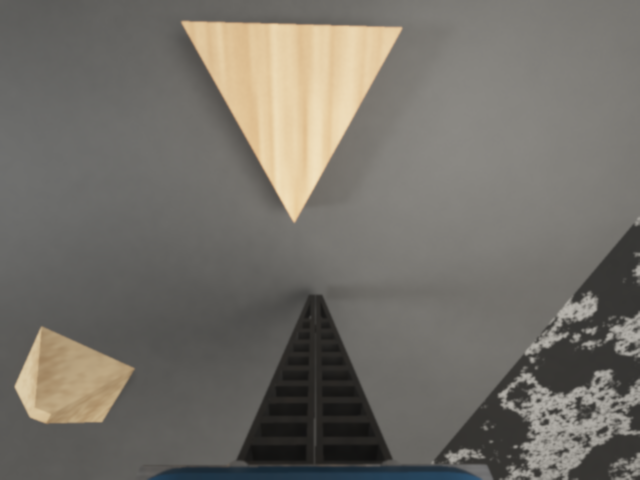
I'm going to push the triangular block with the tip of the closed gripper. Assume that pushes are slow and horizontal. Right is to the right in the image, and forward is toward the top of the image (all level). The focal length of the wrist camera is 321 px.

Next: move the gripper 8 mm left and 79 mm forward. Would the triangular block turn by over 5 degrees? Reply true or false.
true

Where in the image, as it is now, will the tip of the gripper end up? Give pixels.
(294, 122)

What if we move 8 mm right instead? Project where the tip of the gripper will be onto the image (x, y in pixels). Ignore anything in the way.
(333, 301)

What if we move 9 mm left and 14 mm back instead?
(297, 326)
